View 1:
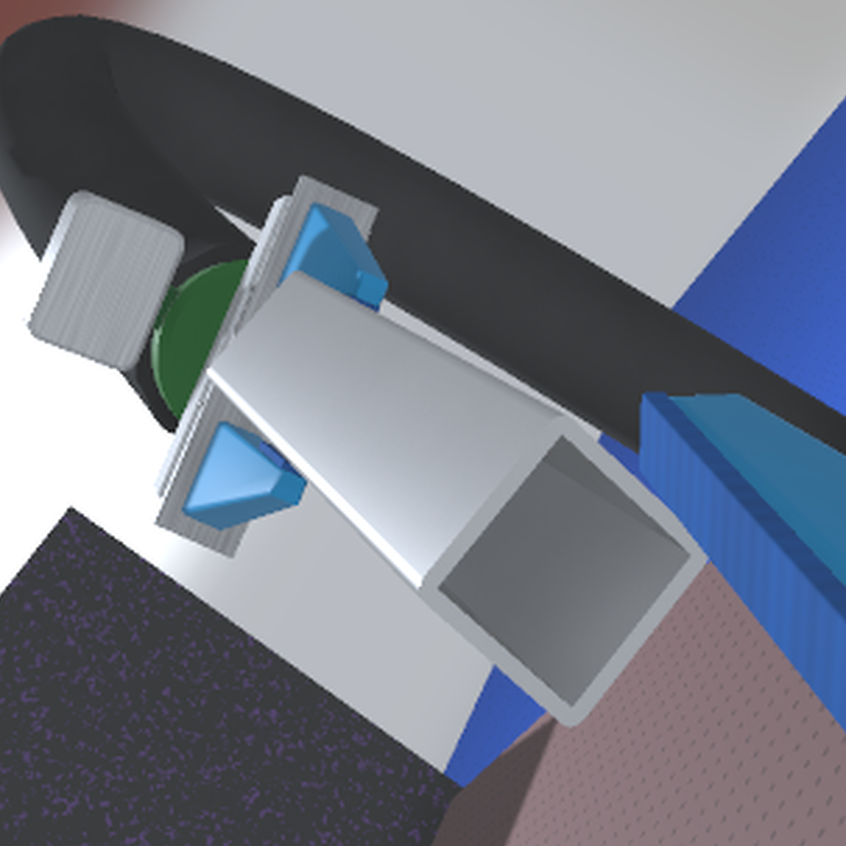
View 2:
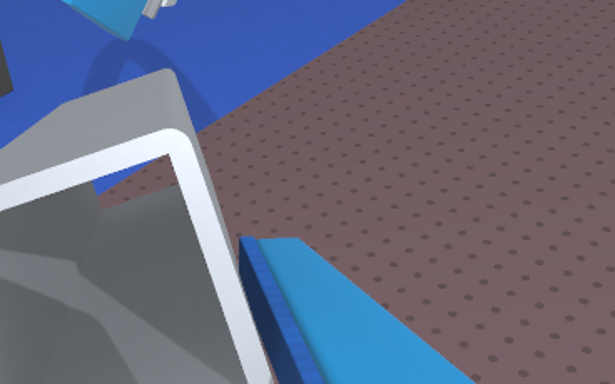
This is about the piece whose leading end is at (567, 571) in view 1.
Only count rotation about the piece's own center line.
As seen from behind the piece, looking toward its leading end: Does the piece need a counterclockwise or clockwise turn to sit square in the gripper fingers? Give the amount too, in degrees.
17° clockwise
